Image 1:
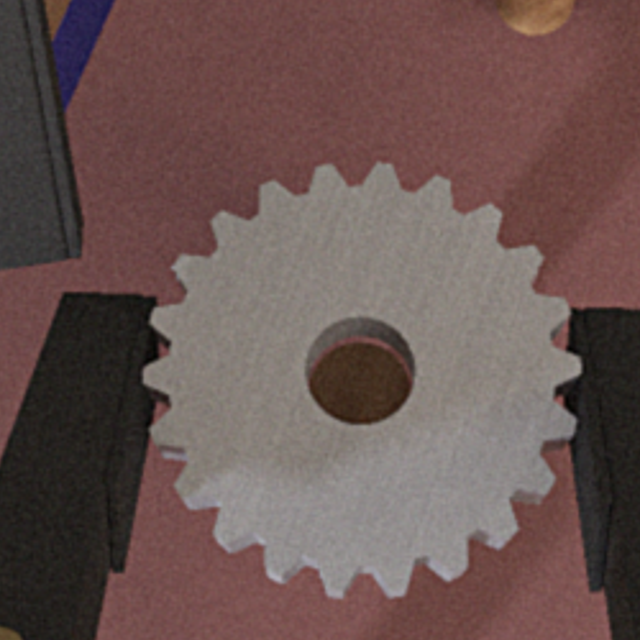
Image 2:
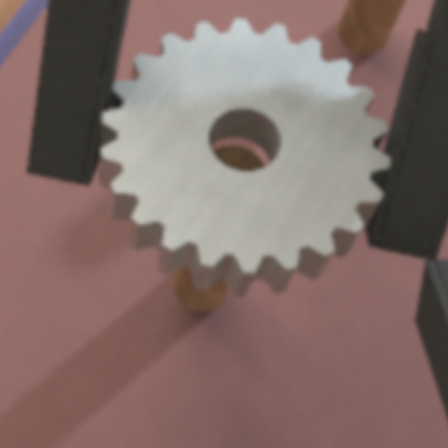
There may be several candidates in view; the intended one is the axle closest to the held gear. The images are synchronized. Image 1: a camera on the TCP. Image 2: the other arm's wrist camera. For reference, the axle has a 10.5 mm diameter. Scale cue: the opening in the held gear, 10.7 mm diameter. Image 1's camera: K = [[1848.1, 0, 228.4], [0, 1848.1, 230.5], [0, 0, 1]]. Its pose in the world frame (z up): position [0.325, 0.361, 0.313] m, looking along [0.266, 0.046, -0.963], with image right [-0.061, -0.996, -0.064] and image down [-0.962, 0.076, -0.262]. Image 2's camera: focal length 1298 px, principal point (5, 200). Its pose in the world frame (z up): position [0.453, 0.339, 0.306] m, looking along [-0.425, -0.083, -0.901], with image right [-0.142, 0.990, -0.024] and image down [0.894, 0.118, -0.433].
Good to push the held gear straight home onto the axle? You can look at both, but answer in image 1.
Yes. It's lined up and straight, so guide it straight on.
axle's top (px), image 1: (359, 391)
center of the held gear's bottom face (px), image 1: (359, 388)
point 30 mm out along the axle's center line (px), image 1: (361, 330)
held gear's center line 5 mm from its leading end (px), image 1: (360, 378)
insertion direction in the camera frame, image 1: [0.06, 0.26, 0.96]
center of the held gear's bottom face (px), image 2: (236, 168)
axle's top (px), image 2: (234, 174)
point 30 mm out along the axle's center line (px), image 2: (264, 74)
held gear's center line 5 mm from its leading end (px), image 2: (240, 153)
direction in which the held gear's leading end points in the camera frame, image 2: [0.02, 0.43, 0.90]
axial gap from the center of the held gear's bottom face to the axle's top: 2 mm
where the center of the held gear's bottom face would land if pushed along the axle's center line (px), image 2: (234, 174)
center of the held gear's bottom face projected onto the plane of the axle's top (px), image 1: (359, 391)
